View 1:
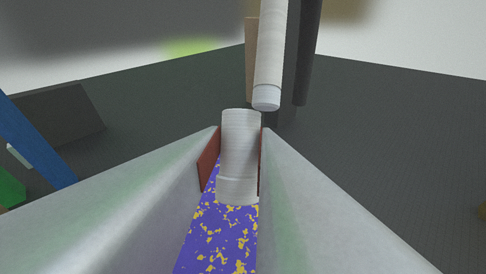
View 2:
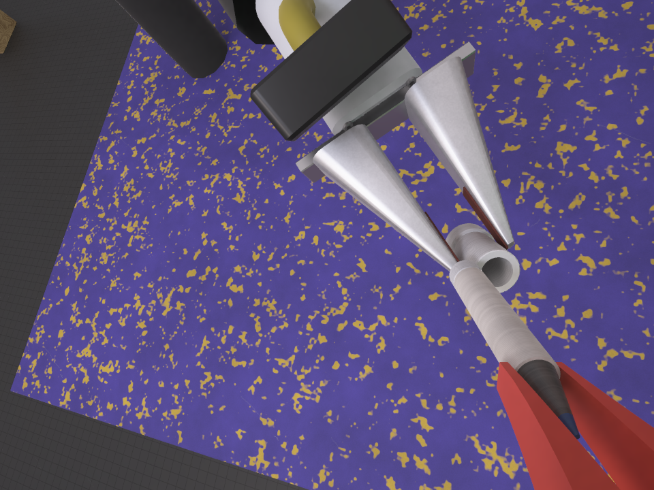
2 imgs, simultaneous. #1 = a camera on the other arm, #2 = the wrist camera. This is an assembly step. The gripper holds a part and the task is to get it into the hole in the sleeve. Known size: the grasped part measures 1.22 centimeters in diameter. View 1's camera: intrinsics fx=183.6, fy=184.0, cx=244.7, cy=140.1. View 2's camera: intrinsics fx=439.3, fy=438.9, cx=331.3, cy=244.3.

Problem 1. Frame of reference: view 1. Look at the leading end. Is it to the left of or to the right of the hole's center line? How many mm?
right, 11 mm
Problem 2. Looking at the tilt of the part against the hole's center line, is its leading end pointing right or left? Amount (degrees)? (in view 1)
left, 2.7°
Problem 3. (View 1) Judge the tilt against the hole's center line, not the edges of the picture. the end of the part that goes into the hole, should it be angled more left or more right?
right
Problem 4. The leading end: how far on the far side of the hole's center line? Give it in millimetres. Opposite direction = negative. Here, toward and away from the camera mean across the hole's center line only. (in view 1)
-8
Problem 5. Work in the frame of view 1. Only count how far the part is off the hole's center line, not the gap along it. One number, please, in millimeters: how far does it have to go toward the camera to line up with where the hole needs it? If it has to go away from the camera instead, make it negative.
-8 mm
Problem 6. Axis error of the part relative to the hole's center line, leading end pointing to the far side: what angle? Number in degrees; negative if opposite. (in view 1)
-2.0
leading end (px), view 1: [265, 108]
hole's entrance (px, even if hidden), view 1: [241, 112]
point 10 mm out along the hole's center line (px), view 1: [242, 91]
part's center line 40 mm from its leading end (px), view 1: [272, 20]
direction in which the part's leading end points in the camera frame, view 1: [-0.09, 0.99, -0.05]
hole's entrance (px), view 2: [497, 272]
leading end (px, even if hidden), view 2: [464, 273]
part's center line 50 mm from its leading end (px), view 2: [509, 339]
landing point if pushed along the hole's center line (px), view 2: [463, 272]
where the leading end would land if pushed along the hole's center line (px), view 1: [265, 109]
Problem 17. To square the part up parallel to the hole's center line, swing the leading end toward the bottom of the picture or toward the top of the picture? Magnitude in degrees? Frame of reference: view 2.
down, 3.2°
